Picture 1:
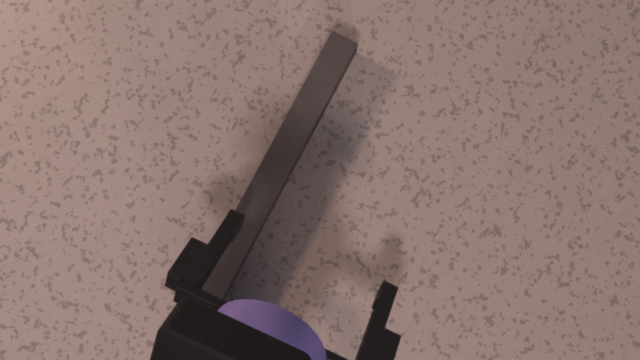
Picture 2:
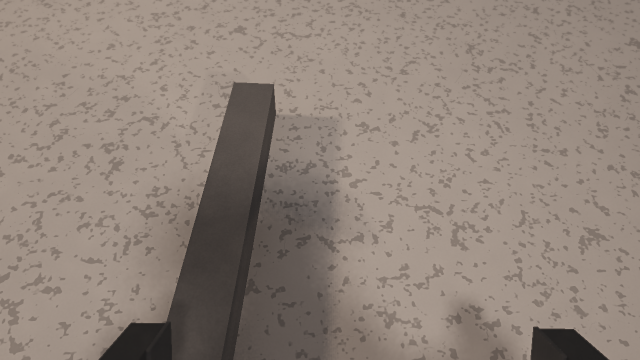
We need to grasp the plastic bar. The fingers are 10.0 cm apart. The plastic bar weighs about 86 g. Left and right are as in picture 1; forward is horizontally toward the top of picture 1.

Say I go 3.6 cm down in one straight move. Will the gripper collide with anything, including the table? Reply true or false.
true
